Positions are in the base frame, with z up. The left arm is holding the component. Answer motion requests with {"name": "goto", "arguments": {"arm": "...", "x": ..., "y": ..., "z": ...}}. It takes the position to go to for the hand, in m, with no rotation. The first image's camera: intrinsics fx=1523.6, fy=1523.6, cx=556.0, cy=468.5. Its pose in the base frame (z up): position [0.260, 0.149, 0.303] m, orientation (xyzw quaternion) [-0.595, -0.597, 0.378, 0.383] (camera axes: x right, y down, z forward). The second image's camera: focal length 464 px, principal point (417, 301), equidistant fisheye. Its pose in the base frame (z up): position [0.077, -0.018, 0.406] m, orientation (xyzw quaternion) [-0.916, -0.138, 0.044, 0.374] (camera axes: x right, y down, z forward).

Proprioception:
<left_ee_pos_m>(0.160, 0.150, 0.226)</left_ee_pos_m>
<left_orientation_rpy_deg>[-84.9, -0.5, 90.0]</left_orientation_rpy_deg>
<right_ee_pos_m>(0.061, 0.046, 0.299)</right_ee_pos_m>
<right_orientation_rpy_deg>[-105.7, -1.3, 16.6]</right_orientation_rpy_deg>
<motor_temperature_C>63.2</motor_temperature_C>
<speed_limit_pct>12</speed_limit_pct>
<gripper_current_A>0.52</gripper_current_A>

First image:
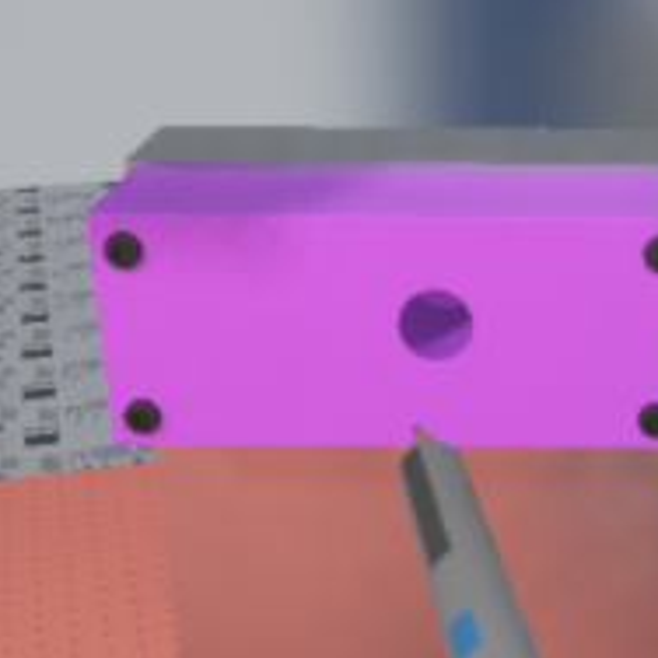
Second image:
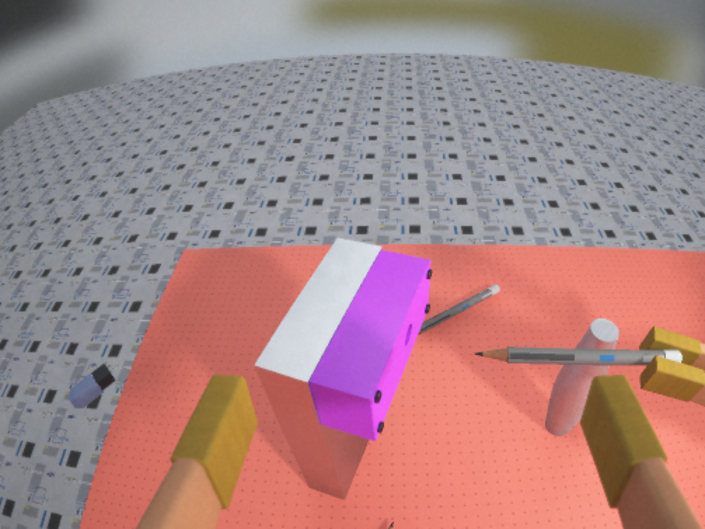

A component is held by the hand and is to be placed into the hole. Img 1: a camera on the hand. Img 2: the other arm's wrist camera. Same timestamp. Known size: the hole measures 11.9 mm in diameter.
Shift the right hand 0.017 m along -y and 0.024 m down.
{"name": "goto", "arguments": {"arm": "right", "x": 0.061, "y": 0.029, "z": 0.275}}
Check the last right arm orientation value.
[-105.7, -1.3, 16.6]
